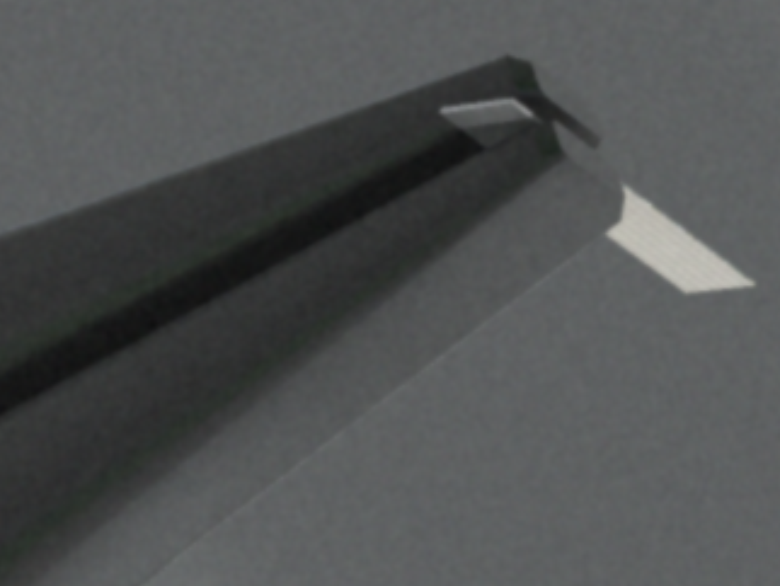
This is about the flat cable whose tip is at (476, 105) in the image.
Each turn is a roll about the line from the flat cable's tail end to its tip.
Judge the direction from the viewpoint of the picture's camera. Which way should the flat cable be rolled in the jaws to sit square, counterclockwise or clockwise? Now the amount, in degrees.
Counterclockwise, 22°

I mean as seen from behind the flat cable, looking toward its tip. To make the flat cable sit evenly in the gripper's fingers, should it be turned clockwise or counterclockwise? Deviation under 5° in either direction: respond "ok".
Clockwise
